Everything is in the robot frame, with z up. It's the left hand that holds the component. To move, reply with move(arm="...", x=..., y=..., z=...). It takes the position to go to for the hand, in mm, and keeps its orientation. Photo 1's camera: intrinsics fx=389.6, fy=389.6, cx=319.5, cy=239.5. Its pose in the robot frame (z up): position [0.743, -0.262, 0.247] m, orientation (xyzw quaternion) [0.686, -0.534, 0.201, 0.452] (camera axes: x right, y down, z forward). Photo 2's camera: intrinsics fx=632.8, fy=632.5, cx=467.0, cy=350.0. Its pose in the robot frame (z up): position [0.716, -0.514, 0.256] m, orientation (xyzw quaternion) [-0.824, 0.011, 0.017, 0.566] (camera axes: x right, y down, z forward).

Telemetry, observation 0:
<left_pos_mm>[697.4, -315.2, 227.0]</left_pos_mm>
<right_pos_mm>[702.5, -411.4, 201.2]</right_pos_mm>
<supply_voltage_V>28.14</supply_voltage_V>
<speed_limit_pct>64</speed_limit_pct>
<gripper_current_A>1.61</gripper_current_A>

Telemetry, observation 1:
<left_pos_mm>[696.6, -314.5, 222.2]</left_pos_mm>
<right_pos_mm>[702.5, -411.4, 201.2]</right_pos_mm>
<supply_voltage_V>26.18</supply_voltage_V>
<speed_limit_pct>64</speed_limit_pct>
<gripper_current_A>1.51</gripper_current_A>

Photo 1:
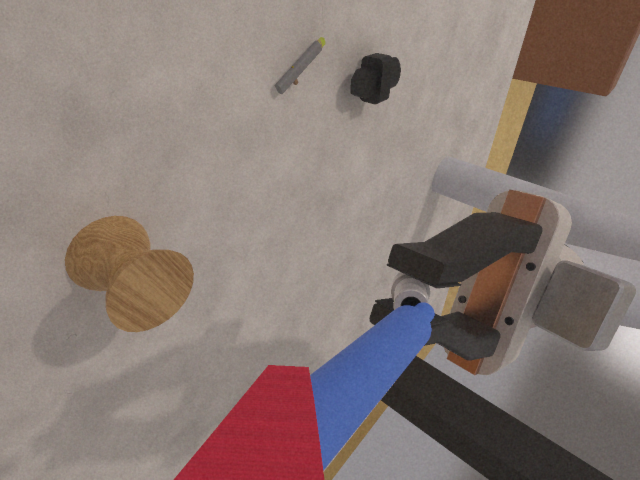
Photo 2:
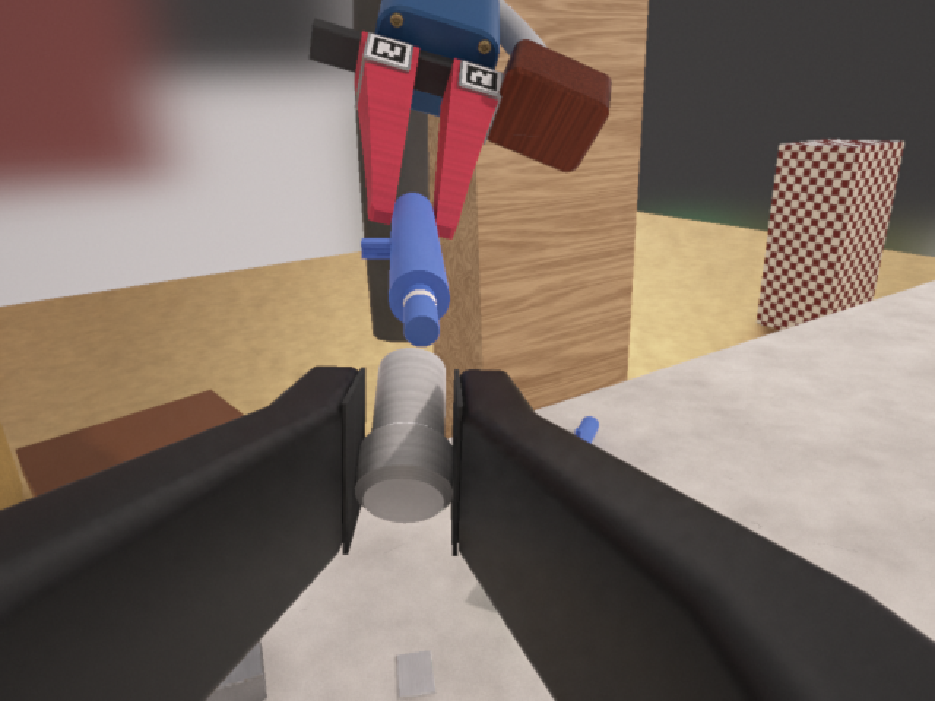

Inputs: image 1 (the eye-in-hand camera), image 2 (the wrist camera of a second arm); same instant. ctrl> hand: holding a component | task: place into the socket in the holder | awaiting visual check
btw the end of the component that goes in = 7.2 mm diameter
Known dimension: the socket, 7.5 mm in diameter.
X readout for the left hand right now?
696.6 mm
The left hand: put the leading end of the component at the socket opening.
move(arm="left", x=694.6, y=-319.2, z=216.0)
